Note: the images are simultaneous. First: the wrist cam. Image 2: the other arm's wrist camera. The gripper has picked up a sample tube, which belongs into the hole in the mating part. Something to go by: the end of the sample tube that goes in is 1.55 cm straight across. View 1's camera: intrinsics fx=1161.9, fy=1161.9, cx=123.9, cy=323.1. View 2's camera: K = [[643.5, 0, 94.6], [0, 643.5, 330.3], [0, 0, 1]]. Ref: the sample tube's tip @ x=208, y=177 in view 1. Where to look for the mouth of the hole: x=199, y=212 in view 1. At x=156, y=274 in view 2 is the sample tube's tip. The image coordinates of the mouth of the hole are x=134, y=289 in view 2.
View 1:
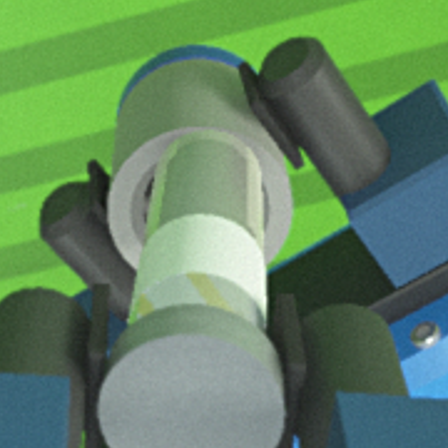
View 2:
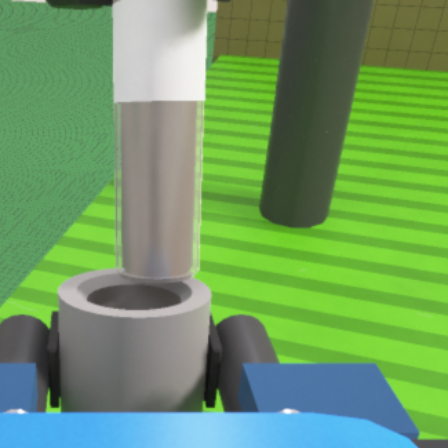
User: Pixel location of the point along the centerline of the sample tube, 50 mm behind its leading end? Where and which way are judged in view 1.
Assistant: x=195, y=352
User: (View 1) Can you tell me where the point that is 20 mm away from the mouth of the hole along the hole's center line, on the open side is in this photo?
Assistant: x=203, y=279
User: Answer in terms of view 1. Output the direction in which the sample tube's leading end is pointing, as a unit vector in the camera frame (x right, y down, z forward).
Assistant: [0.09, -0.49, 0.87]
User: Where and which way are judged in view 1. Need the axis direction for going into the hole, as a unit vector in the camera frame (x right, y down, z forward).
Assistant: [0.03, -0.53, 0.85]
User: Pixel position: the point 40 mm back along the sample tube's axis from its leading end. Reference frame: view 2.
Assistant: x=159, y=42
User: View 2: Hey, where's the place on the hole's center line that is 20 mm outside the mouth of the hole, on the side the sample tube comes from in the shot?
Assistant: x=136, y=178
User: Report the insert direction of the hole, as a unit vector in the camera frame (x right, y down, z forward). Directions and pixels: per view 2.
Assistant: [0.00, 0.92, 0.38]
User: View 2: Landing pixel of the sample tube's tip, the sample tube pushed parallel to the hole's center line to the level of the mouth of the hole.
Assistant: x=156, y=281
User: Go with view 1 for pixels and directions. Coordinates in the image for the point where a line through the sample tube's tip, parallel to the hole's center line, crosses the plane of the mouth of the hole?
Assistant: x=207, y=173
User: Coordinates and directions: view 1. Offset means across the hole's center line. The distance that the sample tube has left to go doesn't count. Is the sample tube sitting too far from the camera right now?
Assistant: No
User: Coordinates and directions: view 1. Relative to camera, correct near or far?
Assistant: Far
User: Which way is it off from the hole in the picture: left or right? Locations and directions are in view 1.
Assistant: Right
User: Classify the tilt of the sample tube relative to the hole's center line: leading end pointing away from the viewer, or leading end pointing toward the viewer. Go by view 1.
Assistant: away
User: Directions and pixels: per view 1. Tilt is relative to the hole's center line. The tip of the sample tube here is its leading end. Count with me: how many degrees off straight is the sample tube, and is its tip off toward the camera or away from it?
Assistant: 3 degrees, away from the camera.
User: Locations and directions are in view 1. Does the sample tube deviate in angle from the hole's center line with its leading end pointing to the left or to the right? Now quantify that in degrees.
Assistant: right, 3°
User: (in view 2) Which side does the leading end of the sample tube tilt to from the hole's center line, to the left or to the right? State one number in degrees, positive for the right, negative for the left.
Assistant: 2
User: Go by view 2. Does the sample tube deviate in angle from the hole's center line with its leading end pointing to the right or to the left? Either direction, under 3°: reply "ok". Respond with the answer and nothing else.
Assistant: ok
